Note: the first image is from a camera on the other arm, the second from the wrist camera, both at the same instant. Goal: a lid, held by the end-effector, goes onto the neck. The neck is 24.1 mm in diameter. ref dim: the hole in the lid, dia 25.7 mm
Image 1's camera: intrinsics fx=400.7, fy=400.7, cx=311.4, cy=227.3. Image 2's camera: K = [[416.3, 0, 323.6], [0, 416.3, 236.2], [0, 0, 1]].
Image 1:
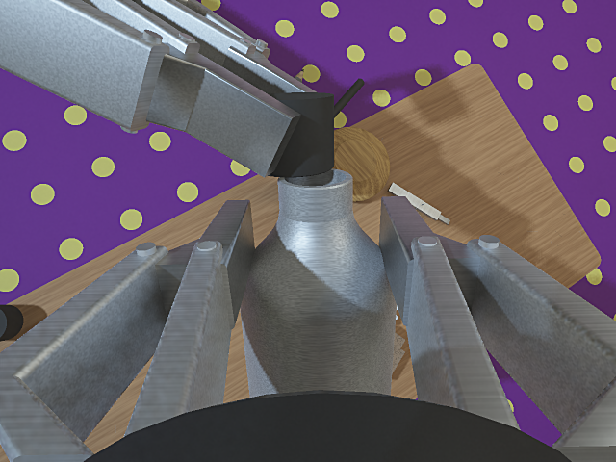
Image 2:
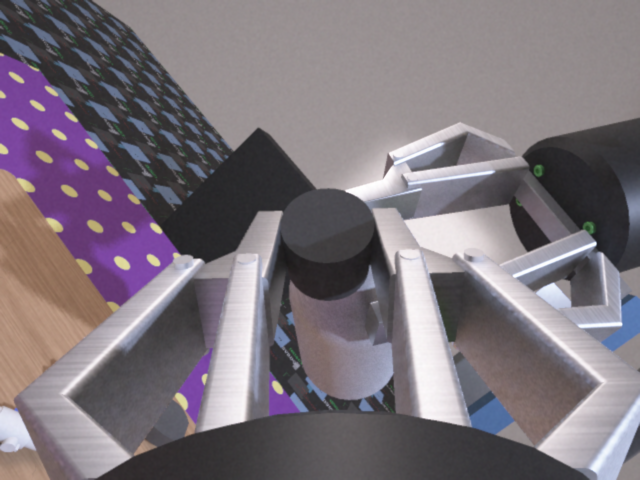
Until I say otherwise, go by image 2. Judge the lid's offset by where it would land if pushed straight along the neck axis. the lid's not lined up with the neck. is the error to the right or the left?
to the left

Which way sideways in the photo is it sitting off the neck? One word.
left

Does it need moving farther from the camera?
Yes.

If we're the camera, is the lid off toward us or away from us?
toward us

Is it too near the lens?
Yes
